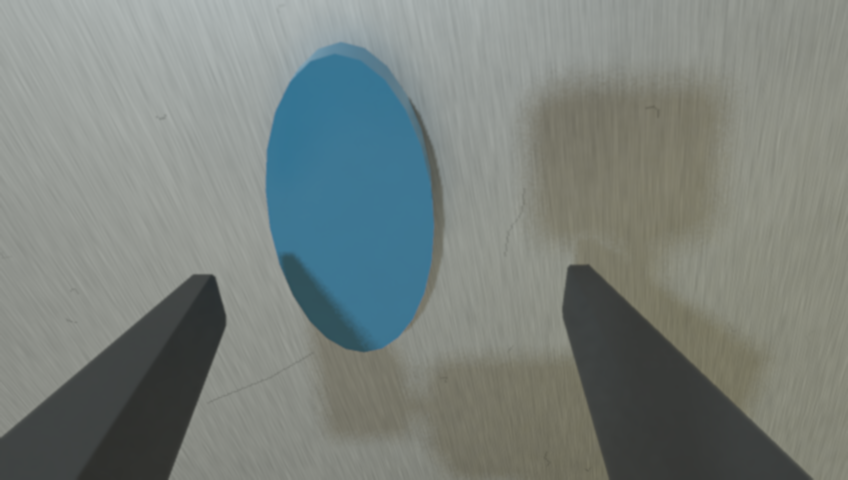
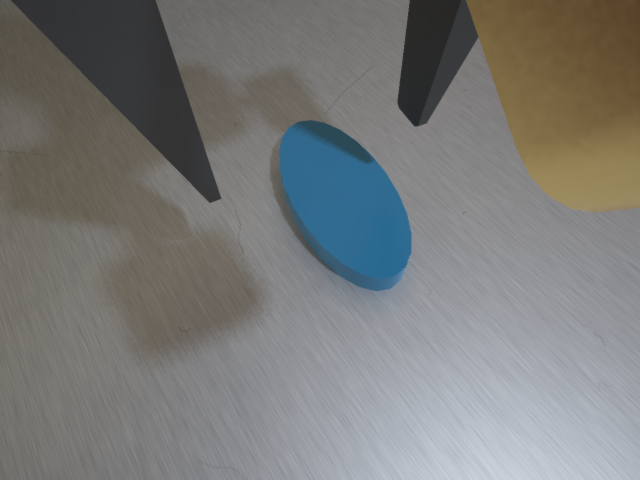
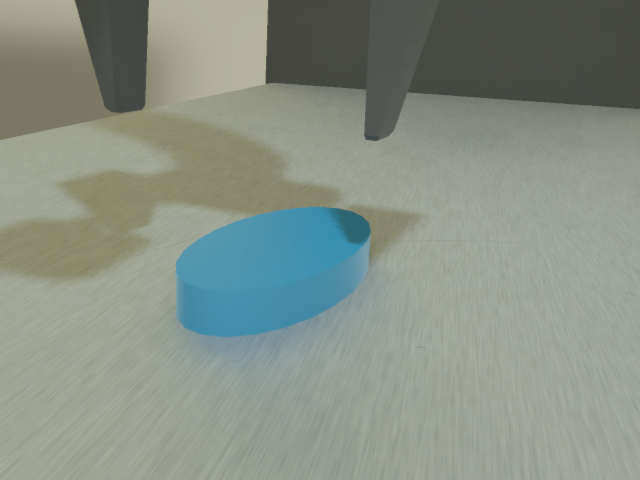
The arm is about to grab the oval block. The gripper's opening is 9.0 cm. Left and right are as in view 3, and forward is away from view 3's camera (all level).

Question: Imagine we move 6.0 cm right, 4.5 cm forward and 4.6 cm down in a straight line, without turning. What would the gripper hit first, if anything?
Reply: Nothing
